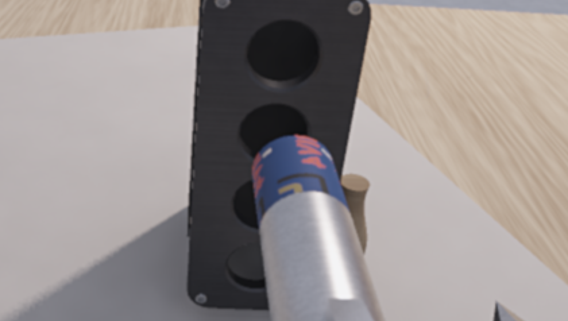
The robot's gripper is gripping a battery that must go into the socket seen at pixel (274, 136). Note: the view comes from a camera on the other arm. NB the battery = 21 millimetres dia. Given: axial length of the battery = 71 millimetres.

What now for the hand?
Shift the battery 3 mm left and 13 mm away from the camera. Then push it straight in.
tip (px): (292, 169)
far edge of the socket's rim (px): (280, 163)
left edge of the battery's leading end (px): (252, 177)
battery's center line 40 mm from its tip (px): (317, 277)
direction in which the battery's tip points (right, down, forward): [0.00, -0.47, 0.88]
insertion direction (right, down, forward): [0.00, -0.47, 0.88]
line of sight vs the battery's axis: 35°
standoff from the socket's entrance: 40 mm
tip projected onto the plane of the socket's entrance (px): (276, 98)
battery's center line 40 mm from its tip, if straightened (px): (317, 277)
